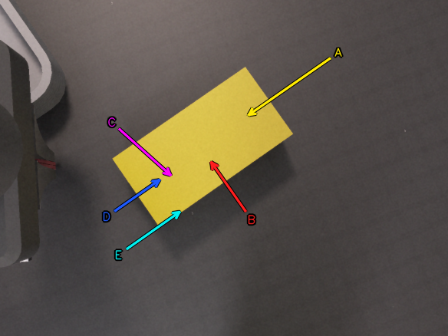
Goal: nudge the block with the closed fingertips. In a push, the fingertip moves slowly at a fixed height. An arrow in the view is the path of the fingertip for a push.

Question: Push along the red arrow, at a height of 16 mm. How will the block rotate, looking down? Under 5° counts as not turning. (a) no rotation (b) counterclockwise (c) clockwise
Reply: a
